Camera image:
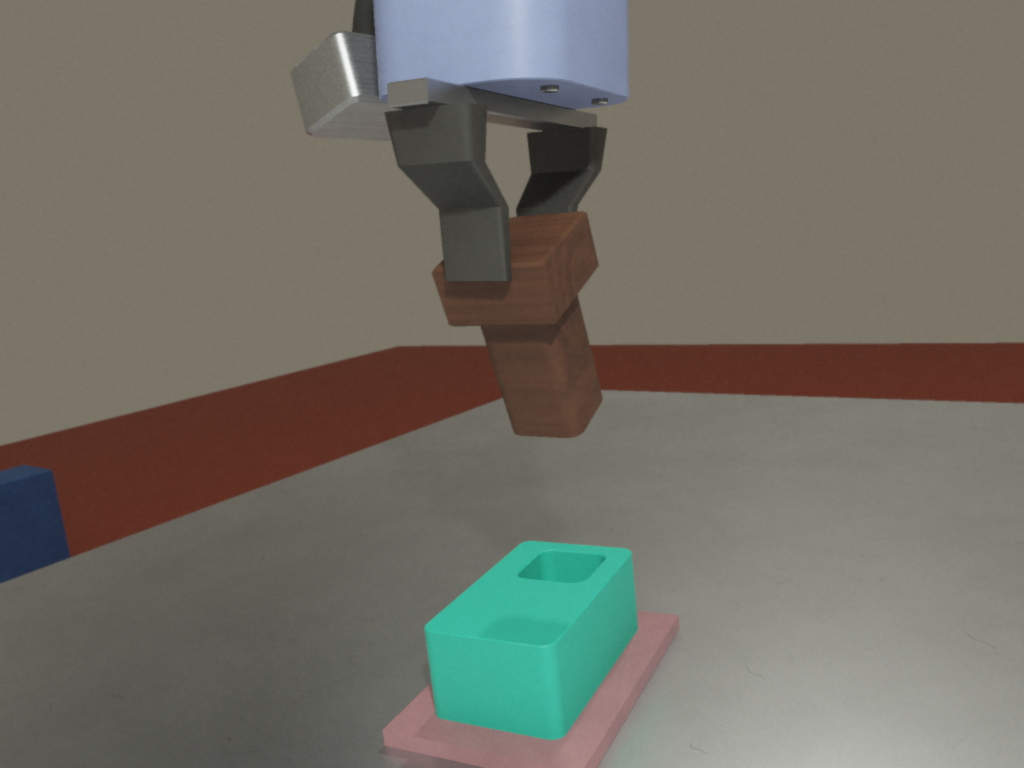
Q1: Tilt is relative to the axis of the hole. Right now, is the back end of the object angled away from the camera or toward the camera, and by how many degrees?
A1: Toward the camera, 20 degrees
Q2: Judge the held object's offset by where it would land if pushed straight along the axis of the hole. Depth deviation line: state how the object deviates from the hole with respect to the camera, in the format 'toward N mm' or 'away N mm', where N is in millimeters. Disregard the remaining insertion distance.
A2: toward 9.9 mm
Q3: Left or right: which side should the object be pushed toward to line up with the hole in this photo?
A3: left
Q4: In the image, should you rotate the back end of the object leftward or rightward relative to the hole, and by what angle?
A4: Rightward, 9°
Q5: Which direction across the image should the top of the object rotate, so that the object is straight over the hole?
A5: Right
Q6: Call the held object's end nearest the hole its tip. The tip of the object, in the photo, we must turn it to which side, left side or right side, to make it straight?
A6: left
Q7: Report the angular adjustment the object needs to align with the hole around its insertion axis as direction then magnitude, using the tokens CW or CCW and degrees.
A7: CCW 2
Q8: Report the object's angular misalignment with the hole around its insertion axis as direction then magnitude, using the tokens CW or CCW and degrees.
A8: CW 2
